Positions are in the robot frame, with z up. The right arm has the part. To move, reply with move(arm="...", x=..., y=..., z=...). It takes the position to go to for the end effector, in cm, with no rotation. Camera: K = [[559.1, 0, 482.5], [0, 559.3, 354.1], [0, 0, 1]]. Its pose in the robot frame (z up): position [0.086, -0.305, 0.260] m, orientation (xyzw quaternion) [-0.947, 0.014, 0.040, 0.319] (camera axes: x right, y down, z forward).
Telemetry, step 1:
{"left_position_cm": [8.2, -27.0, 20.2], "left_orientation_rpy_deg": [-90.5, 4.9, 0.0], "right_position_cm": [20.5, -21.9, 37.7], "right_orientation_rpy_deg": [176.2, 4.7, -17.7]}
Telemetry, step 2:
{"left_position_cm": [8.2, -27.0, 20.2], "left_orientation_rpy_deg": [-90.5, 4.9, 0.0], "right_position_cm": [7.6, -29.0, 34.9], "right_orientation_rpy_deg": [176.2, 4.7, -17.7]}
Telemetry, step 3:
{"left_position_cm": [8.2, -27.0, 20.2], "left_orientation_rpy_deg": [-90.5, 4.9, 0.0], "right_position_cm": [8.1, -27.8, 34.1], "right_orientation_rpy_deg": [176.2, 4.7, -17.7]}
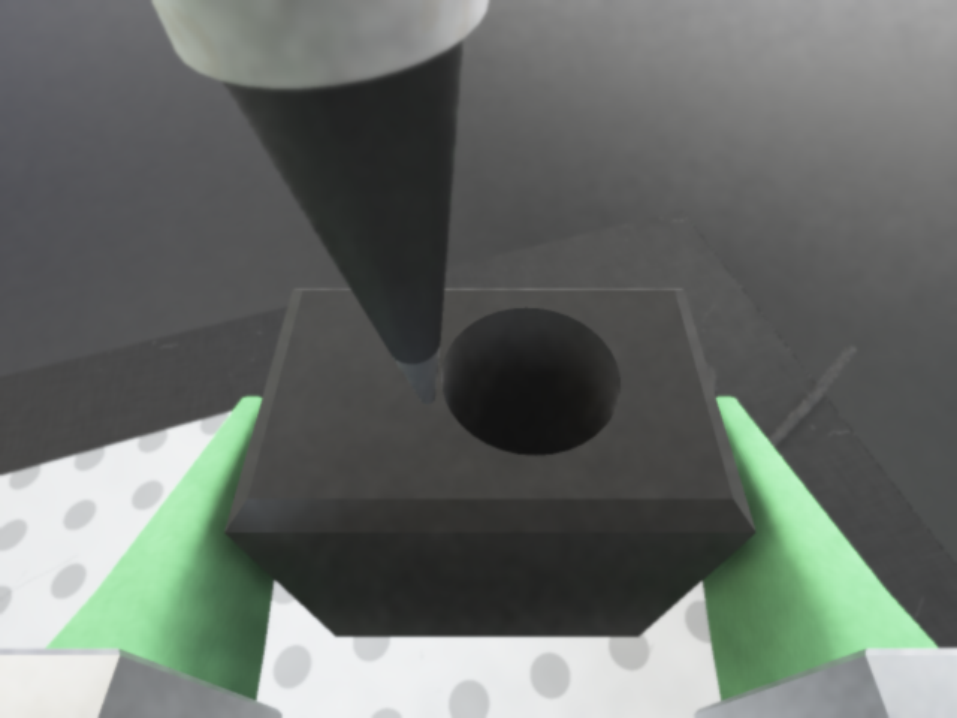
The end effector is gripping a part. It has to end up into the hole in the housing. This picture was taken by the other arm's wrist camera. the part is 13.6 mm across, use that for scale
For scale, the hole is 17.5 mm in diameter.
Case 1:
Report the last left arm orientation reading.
[-90.5, 4.9, 0.0]
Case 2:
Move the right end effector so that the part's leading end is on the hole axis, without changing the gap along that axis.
move(arm="right", x=9.1, y=-27.4, z=34.0)
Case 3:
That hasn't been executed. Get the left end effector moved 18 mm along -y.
move(arm="left", x=8.2, y=-28.8, z=20.2)
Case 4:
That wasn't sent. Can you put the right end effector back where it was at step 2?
move(arm="right", x=7.6, y=-29.0, z=34.9)
